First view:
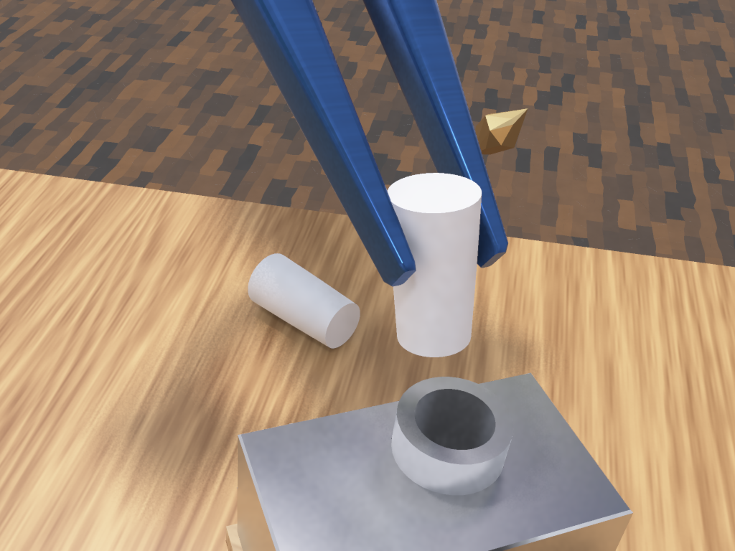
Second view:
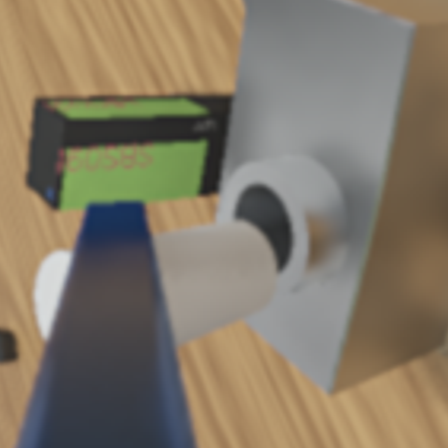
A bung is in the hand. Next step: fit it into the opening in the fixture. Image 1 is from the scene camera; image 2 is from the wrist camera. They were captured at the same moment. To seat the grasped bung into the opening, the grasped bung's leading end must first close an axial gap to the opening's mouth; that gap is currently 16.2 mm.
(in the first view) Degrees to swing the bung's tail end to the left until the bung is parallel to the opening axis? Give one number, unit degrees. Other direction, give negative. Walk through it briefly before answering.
Tip at (433, 335)
30 mm back along its center line: (434, 227)
If it were straight, that would be at (453, 235)
The difference has a component of 21.0 px to the left
At about 4.44 px/mm, that's 21.0 / 4.44 = 4.7 mm
Its tail end leans asin(4.7 / 30) = 9° that way, so its tip points to the right
So: -9
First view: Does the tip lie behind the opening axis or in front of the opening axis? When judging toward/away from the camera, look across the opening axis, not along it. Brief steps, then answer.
The first view: tip at (433, 335), opening at (455, 418)
The second view: tip at (240, 267), opening at (262, 229)
Let g be the gap along the axis, d the offset away from the first view's camera, and s the offset to the right in the first view
s ≈ -9.3 mm
In the first view it looks 18.3 mm out along the axis: 0.7 g + 0.72 d + 0.02 s = 18.3
In the second view it looks 5.6 mm out along the axis: 0.8 g - 0.22 d + 0.56 s = 5.6
Solving: g = 16.2 mm, d = 9.9 mm
So: Behind
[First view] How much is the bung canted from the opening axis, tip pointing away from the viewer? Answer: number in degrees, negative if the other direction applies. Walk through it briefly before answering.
Tip at (433, 335)
30 mm back along its center line: (434, 227)
If it were straight, that would be at (453, 235)
The difference has a component of 6.4 px away from the viewer
At about 2.45 px/mm, that's 6.4 / 2.45 = 2.6 mm
Its tail end leans asin(2.6 / 30) = 5° that way, so its tip points toward the viewer
So: -5
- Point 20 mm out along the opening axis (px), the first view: (468, 359)
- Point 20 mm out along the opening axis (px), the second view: (183, 248)
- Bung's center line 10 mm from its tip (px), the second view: (202, 279)
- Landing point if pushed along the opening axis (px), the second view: (305, 250)
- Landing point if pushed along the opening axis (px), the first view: (424, 382)
